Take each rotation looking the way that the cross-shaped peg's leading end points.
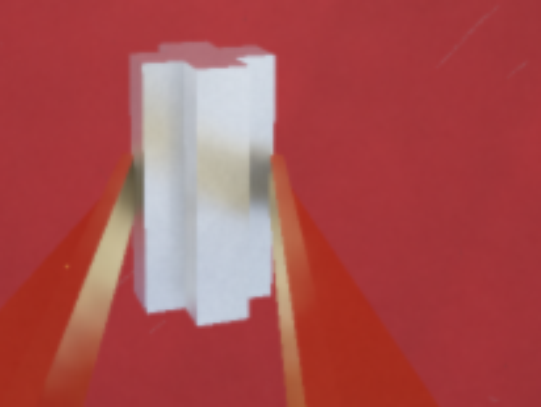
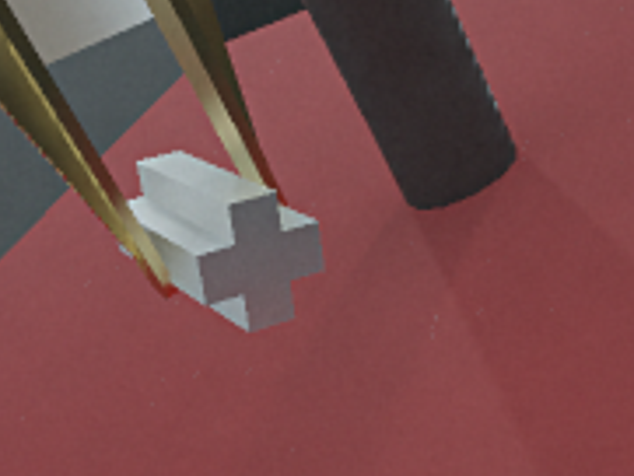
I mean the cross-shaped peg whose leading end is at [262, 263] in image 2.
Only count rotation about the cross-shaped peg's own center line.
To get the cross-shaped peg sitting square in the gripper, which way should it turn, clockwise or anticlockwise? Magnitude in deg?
clockwise, 20°
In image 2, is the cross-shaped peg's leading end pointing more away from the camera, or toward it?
toward
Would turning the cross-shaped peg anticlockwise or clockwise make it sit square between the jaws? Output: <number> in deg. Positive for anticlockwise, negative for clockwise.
-20
